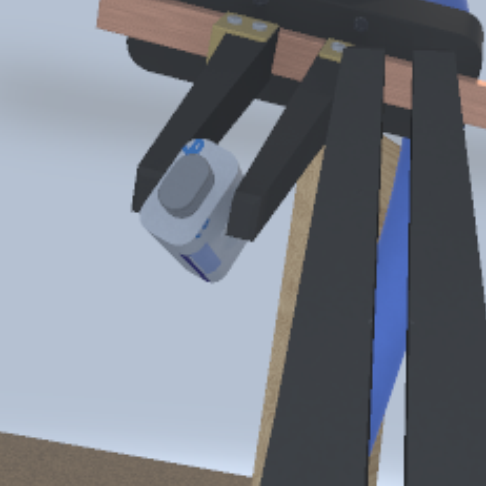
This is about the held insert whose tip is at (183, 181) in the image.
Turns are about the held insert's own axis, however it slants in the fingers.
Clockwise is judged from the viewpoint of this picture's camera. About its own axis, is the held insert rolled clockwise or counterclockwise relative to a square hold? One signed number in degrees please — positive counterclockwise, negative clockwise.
-15.1
